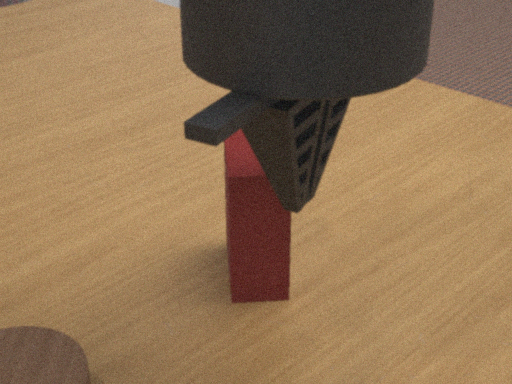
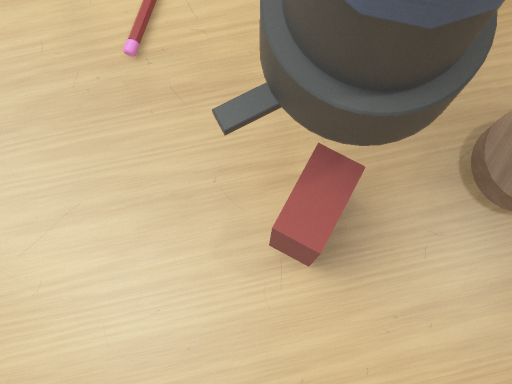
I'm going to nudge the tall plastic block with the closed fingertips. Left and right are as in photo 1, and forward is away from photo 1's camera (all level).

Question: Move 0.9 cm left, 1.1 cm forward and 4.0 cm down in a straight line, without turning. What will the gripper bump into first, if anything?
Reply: The tall plastic block
